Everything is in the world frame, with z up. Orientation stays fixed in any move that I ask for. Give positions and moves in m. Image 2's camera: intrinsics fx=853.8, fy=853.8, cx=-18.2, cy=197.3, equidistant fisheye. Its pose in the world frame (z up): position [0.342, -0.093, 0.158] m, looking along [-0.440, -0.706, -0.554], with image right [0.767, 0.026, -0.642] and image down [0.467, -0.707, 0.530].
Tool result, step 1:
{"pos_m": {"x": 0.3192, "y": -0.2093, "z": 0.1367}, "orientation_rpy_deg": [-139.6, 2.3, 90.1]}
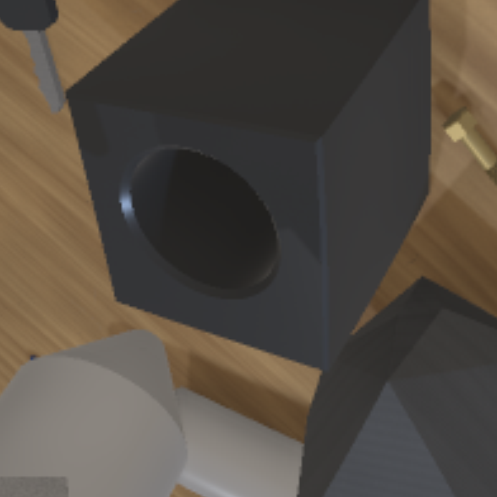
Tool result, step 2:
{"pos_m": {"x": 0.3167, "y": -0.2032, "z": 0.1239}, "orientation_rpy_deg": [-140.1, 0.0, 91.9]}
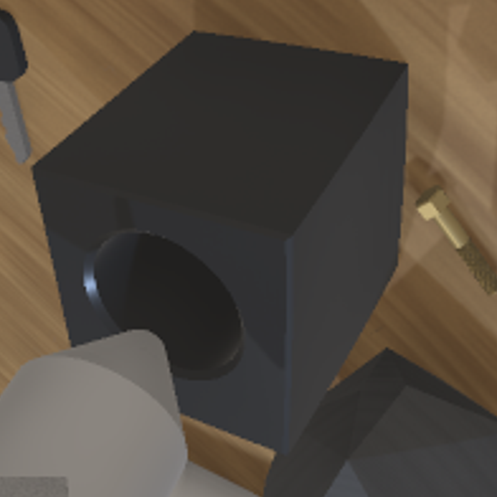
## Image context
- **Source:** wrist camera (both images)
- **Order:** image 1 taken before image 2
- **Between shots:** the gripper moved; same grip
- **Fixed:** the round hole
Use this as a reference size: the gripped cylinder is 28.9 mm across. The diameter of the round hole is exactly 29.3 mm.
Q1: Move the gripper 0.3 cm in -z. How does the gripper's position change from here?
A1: {"x": 0.0000, "y": 0.0000, "z": -0.0030}

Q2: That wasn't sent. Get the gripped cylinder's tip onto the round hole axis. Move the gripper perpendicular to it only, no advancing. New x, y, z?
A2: {"x": 0.3146, "y": -0.2037, "z": 0.1239}

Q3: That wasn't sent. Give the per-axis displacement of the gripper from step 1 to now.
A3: {"x": -0.0025, "y": 0.0061, "z": -0.0128}
